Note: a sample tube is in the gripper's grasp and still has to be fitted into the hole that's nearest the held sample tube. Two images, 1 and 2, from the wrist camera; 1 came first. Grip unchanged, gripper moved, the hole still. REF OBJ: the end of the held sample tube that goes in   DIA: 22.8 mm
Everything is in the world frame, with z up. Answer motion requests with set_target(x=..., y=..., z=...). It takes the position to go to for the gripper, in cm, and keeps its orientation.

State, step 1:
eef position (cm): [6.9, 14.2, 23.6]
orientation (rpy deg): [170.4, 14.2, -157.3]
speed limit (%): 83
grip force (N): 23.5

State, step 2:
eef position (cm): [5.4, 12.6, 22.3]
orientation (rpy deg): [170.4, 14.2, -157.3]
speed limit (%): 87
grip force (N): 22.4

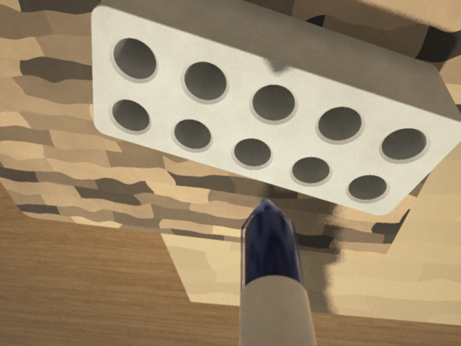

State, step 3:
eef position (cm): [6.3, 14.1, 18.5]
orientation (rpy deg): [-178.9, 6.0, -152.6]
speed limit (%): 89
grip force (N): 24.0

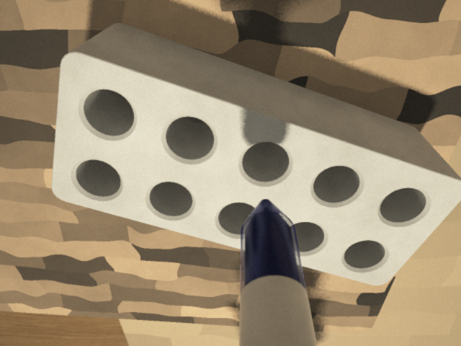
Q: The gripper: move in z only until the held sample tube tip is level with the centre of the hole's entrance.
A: set_target(x=6.3, y=14.1, z=15.0)
